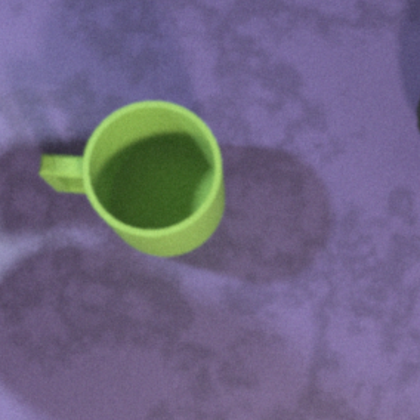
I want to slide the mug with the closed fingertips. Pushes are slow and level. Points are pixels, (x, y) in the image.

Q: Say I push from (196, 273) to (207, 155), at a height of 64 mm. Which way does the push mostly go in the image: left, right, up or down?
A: up

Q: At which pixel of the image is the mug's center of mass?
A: (150, 185)

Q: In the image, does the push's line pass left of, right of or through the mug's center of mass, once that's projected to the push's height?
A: Right of it

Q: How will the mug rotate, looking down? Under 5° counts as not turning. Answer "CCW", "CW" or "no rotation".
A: CCW
